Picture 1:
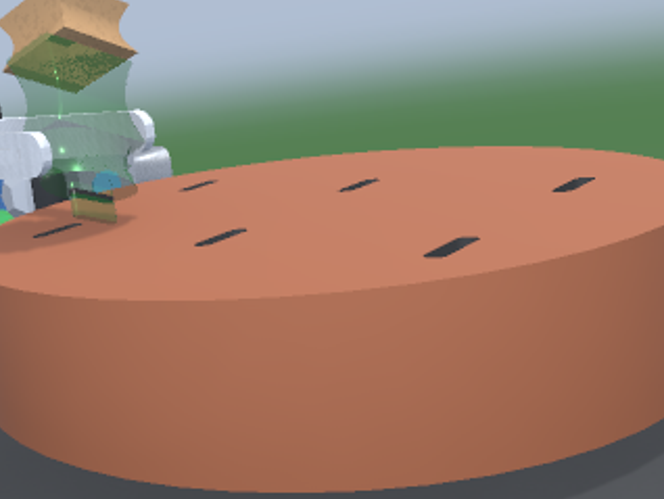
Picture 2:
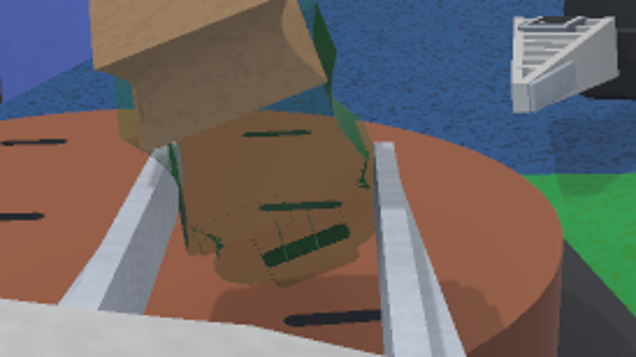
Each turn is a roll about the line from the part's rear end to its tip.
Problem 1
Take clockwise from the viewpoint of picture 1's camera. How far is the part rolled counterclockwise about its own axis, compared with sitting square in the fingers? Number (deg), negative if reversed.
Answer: -13
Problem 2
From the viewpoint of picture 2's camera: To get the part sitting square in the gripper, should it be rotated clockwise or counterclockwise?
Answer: clockwise
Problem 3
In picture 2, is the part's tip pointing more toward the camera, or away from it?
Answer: away
